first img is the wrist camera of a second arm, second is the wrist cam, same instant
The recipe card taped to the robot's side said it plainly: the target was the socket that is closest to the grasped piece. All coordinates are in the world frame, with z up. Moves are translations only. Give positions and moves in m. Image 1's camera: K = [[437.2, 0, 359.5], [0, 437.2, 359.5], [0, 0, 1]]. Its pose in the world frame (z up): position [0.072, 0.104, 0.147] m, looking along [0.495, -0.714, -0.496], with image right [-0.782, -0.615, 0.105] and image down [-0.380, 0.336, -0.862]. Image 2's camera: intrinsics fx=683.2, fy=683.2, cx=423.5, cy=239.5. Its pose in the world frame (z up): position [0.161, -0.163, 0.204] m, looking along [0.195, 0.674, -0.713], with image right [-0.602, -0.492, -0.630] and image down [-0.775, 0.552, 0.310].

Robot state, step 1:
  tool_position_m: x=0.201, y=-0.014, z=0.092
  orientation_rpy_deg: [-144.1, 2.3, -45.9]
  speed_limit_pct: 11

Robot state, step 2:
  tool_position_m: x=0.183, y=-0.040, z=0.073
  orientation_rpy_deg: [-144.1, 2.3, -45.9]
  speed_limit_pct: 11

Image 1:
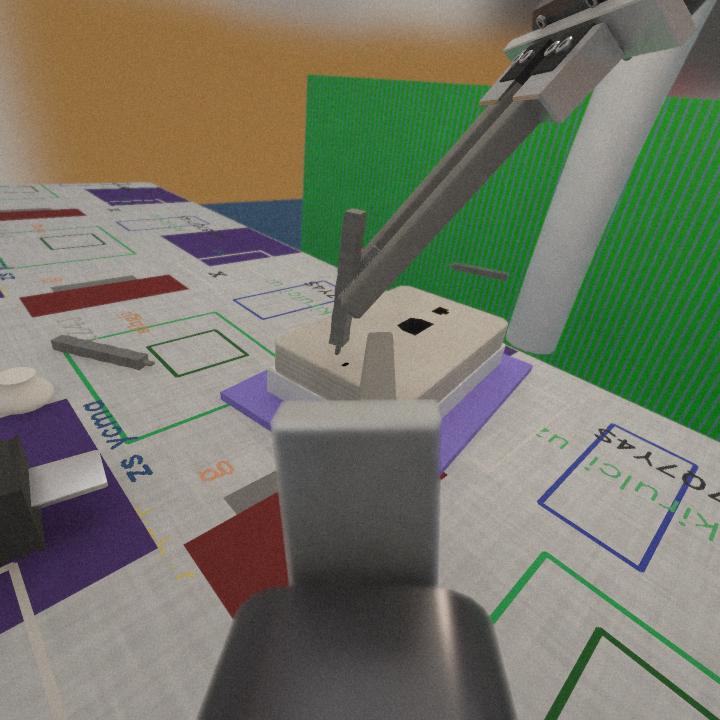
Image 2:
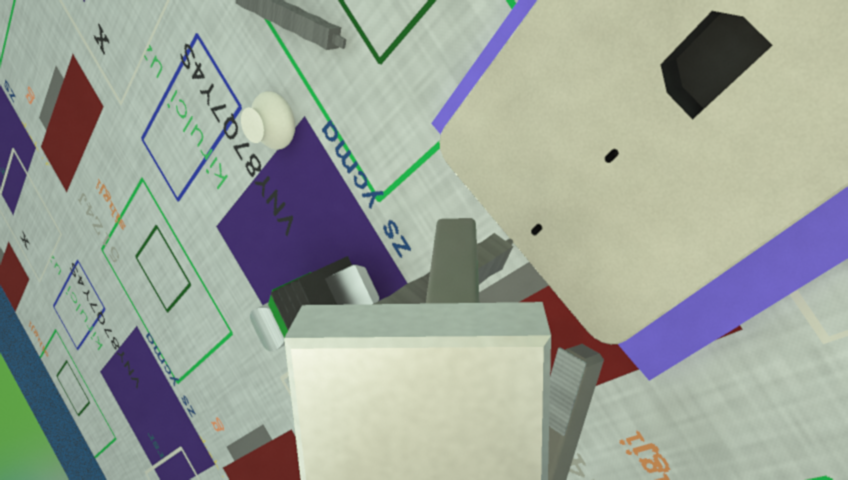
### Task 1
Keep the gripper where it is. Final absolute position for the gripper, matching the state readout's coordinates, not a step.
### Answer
x=0.183, y=-0.040, z=0.073

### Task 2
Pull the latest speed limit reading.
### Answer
11%
